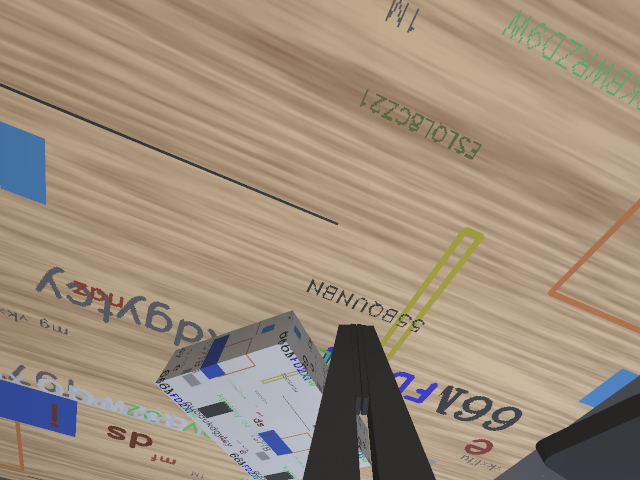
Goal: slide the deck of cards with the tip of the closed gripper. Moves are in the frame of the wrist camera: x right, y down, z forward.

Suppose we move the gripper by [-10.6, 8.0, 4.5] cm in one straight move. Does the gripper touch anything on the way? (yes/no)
yes

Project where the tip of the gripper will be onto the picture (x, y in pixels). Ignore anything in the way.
[154, 450]
